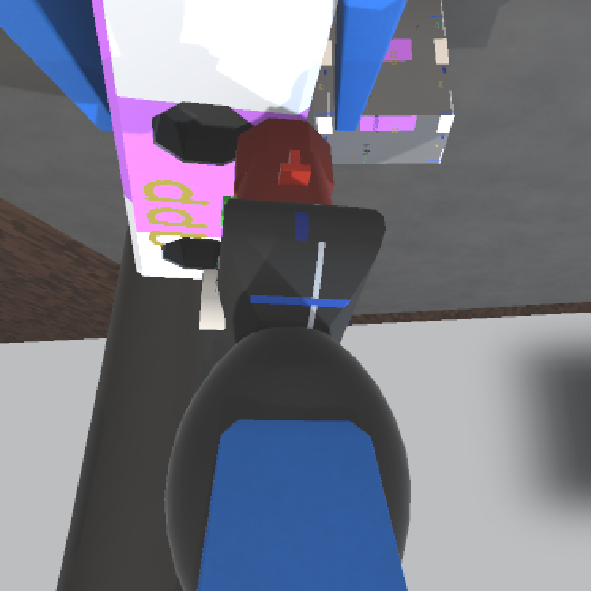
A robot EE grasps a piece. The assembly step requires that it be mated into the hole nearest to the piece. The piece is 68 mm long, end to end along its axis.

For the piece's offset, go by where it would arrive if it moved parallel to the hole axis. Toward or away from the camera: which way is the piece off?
Away from the camera
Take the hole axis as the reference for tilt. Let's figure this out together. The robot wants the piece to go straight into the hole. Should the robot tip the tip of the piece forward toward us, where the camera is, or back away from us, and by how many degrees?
Forward toward us, 10 degrees.
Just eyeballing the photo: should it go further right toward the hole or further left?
It should go further left.
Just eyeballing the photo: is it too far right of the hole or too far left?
It's too far right.
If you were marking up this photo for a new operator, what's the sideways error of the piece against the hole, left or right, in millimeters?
Right, 13.2 mm
